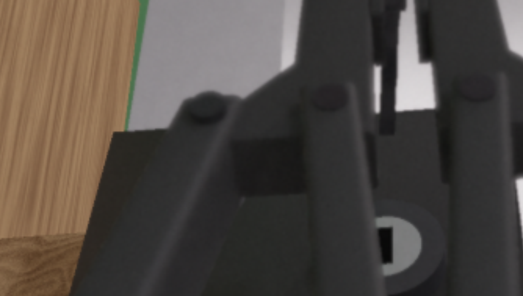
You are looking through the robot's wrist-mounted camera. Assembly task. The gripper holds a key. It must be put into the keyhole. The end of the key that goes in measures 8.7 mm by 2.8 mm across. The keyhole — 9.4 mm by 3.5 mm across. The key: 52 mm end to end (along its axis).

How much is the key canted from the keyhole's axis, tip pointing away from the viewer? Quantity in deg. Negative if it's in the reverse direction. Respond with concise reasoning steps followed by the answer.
If it were straight, the key would be seen about 46° from end-on
It's seen about 50° from end-on
Its rear end leans 50 - 46 = 4° away from the viewer, so its tip points toward the viewer
So: -4
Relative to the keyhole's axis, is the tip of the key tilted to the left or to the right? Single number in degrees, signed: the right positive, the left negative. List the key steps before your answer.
Tip at (386, 130)
20 mm back along its center line: (390, 39)
If it were straight, that would be at (375, 45)
The difference has a component of 15.7 px to the right
At about 5.89 px/mm, that's 15.7 / 5.89 = 2.7 mm
Its rear end leans asin(2.7 / 20) = 8° that way, so its tip points to the left
So: -8
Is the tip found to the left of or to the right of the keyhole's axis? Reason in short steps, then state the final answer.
Tip at (386, 130), keyhole at (384, 245)
Gap along the axis ≈ 32.4 mm
Pushed straight in, it lands at (402, 249)
Its miss has a component of 17.6 px to the right
Scale that way ≈ 5.08 px/mm
Offset = 17.6 / 5.08 = 3.5 mm
So: right
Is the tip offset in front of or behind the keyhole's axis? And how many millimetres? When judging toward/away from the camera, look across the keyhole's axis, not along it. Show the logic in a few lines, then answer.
Tip at (386, 130), keyhole at (384, 245)
Gap along the axis ≈ 32.4 mm
Pushed straight in, it lands at (402, 249)
Its miss has a component of 6.7 px toward the viewer
Scale that way ≈ 3.98 px/mm
Offset = 6.7 / 3.98 = 1.7 mm
So: 1.7 mm in front
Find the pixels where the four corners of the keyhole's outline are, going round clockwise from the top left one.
(375, 227), (393, 226), (393, 263), (375, 265)
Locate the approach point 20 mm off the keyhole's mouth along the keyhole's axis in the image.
(374, 175)
